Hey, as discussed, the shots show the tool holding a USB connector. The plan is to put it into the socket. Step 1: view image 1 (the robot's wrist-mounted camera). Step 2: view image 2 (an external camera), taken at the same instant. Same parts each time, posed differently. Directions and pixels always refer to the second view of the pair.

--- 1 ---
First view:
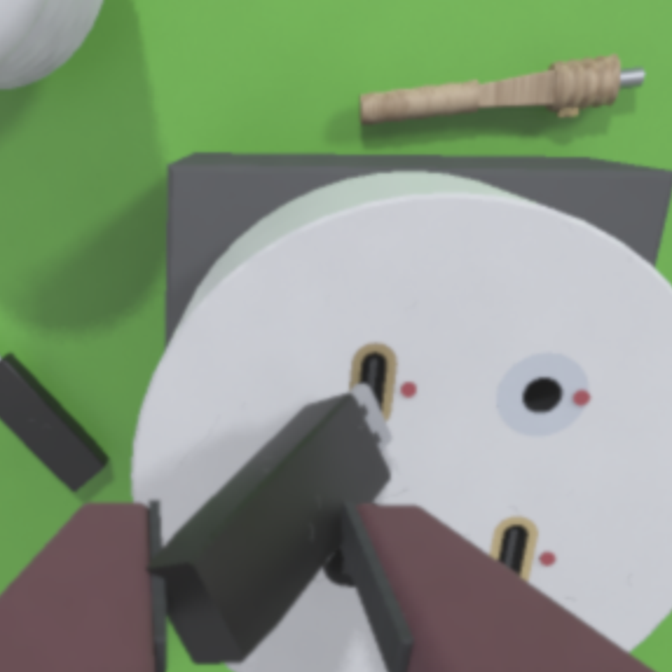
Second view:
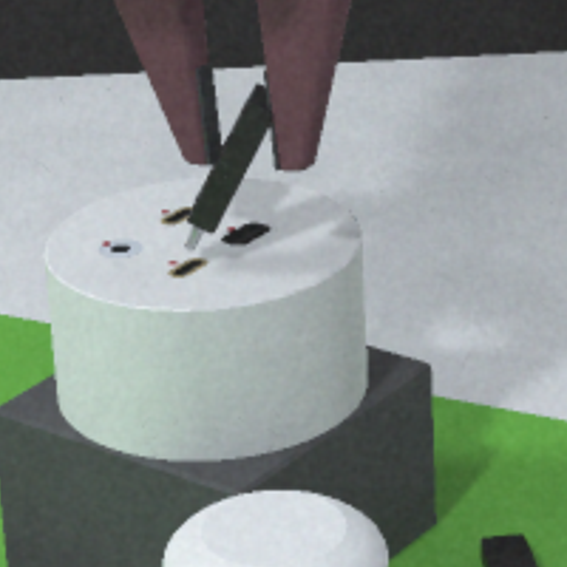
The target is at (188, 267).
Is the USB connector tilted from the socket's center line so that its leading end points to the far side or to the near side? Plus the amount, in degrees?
9° to the far side

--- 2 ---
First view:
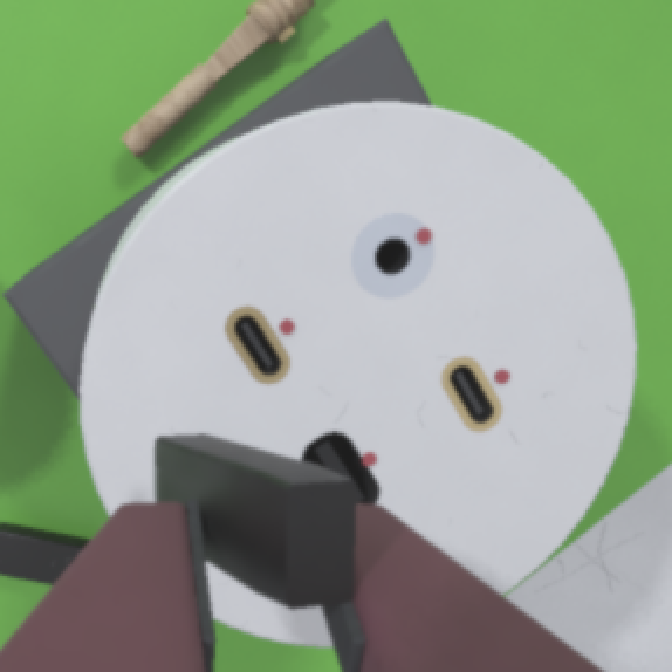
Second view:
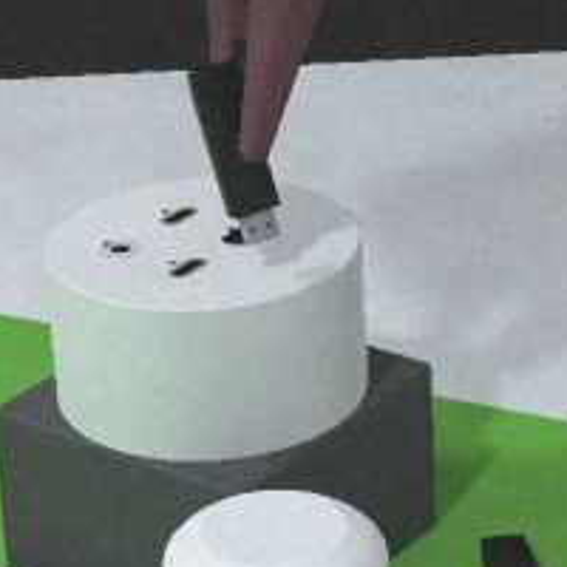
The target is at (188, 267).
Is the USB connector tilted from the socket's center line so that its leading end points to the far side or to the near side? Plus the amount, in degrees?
14° to the near side

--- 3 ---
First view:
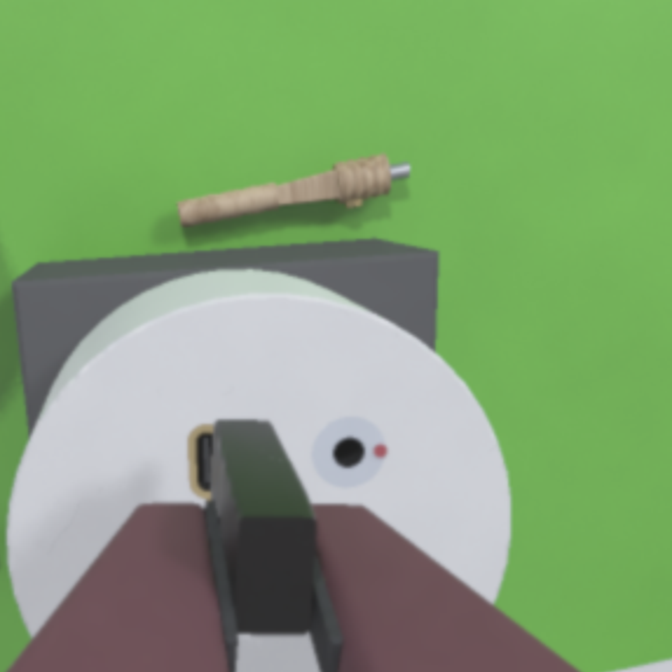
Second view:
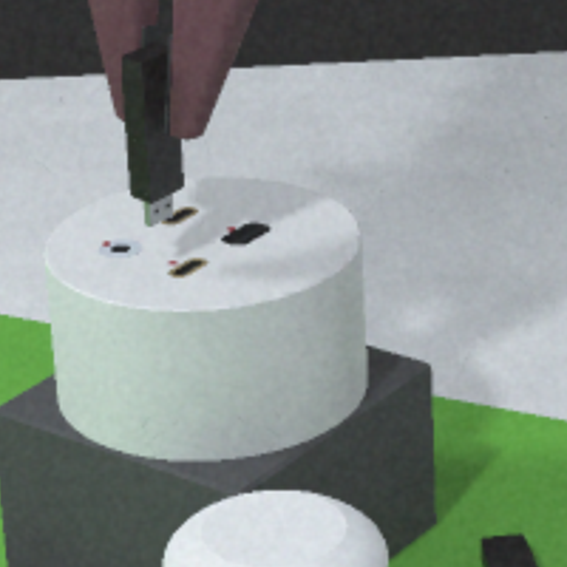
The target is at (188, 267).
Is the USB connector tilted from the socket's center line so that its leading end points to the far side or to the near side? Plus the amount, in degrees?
2° to the far side

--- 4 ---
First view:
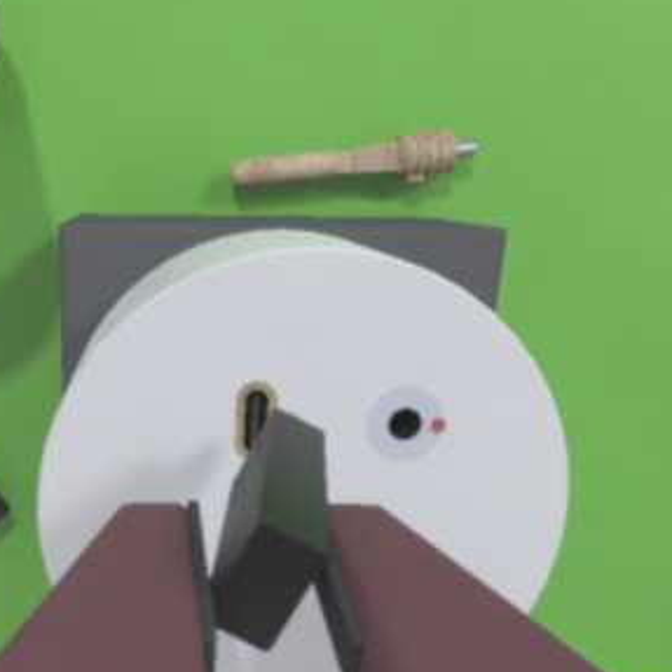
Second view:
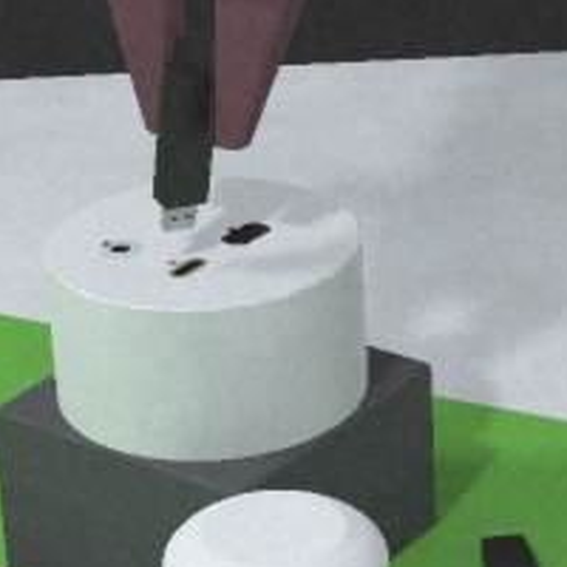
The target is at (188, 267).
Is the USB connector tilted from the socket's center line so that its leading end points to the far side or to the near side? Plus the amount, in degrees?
4° to the far side
